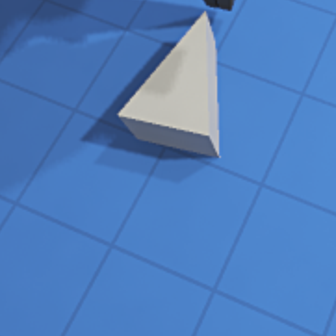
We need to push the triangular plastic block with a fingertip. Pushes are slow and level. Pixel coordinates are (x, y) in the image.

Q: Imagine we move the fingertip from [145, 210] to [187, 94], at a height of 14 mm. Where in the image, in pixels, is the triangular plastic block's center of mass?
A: [185, 98]

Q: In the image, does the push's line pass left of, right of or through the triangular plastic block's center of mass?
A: Through it

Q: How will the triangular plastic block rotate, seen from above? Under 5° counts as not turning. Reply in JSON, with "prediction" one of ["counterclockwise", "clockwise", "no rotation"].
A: {"prediction": "no rotation"}
